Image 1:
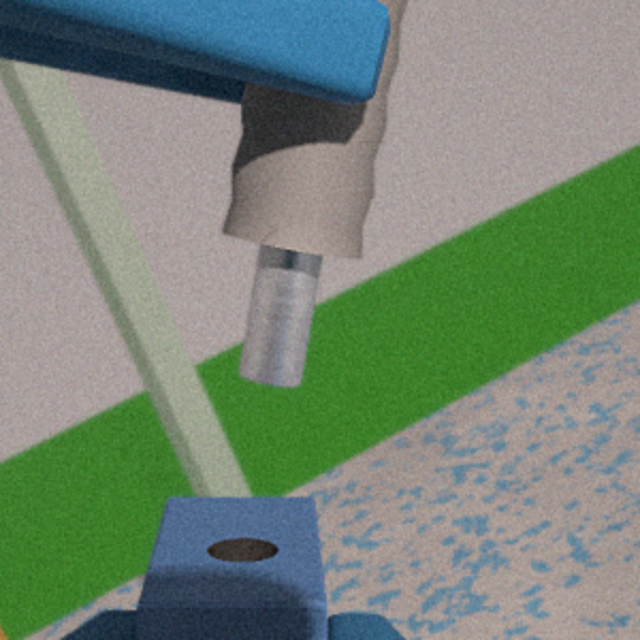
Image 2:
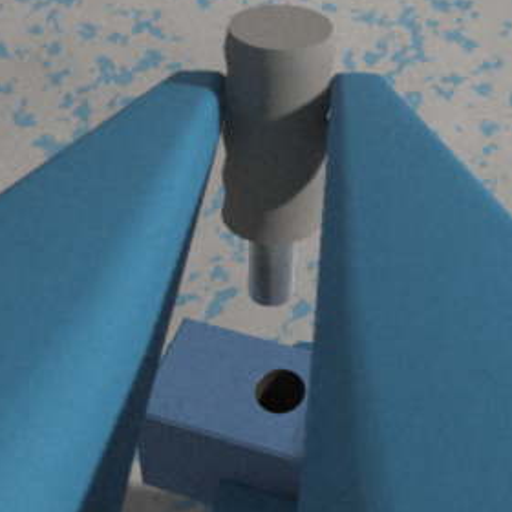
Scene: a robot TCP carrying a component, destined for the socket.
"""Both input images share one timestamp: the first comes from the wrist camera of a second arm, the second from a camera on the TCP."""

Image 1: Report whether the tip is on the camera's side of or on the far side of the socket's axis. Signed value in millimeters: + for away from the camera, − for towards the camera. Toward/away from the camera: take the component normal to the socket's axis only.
2.1

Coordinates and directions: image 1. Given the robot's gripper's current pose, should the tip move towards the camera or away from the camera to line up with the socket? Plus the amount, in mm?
2.1 mm towards

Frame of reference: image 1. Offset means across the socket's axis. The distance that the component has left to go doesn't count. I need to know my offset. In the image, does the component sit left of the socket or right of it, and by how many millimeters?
Right of it, 2.5 mm

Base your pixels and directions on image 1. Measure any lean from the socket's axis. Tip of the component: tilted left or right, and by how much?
Left by 10°

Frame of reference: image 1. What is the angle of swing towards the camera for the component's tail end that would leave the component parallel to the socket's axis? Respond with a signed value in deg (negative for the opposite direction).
1
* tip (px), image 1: [269, 379]
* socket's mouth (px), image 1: [243, 549]
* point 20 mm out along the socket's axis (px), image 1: [240, 333]
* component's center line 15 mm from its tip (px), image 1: [298, 210]
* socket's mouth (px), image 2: [280, 390]
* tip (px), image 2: [270, 291]
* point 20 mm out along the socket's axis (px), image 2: [279, 286]
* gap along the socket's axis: 15.6 mm
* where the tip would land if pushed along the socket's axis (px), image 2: [271, 370]
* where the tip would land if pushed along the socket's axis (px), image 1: [270, 542]
